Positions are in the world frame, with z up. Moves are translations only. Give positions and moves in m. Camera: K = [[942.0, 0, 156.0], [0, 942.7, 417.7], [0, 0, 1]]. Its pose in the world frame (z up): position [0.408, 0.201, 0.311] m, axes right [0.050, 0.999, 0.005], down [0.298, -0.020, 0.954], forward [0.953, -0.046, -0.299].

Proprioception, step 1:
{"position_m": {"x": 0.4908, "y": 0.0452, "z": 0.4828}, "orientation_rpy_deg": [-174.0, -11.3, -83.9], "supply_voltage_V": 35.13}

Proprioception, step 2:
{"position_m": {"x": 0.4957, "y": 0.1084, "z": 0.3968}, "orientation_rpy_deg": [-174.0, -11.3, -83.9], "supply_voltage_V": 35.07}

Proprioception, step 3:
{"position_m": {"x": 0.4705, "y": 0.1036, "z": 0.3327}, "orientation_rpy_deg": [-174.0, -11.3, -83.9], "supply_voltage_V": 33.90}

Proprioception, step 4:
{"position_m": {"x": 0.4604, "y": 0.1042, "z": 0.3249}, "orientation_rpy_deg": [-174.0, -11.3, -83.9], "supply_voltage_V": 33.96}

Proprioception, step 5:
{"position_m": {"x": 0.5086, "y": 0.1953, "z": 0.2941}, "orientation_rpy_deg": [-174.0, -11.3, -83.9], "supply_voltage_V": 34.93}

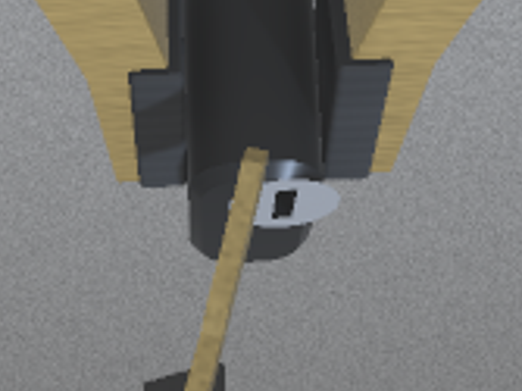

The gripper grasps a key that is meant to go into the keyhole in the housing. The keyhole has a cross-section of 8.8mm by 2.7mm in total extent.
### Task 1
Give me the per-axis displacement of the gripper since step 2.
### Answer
{"x": 0.0129, "y": 0.0869, "z": -0.1027}

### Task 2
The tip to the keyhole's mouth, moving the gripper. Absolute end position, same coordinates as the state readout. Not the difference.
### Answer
{"x": 0.5242, "y": 0.1997, "z": 0.2917}

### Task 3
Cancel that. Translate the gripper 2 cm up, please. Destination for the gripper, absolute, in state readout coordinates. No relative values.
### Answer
{"x": 0.5086, "y": 0.1953, "z": 0.3141}
